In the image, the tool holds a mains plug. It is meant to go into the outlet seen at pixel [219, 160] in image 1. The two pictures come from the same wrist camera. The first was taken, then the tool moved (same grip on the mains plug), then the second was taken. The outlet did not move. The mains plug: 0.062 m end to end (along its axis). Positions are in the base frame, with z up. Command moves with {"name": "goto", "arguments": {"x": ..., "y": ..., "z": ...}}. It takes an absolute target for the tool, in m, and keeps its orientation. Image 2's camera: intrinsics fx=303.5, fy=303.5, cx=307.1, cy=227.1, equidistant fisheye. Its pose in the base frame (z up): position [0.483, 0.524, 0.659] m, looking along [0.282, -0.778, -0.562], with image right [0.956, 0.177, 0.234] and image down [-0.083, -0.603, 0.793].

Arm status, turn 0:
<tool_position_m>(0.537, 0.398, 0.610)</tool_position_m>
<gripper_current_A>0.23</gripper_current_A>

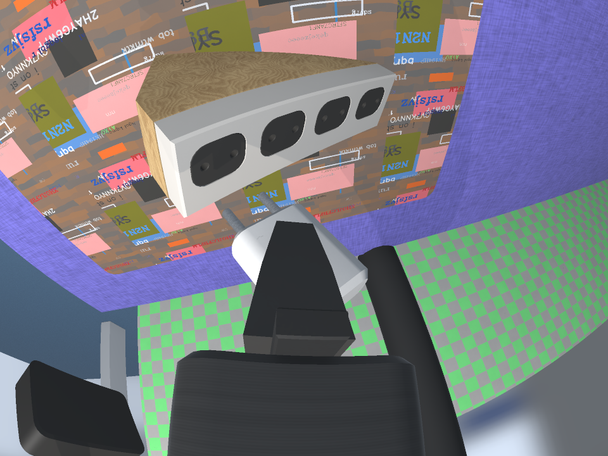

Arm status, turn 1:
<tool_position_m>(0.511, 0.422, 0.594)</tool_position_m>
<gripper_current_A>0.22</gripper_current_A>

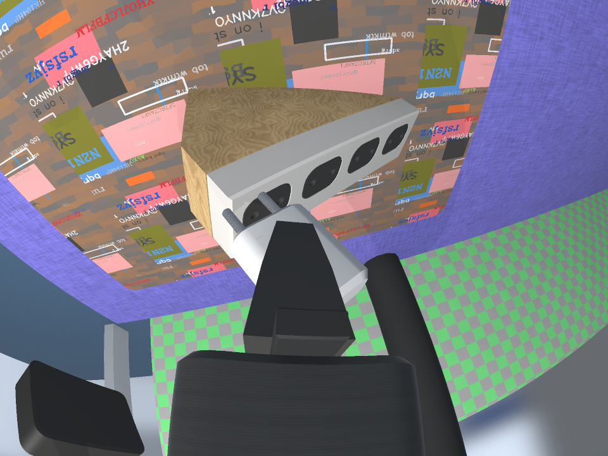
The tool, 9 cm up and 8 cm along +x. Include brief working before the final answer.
Now at (0.511, 0.422, 0.594)
Move by (0.080, 0.000, 0.090)
x: 0.511 + 0.080 = 0.591
y: 0.422 + 0.000 = 0.422
z: 0.594 + 0.090 = 0.684
Answer: {"name": "goto", "arguments": {"x": 0.591, "y": 0.422, "z": 0.684}}

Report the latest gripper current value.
0.22 A

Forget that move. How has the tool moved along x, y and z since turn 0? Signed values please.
(-0.026, 0.024, -0.016)
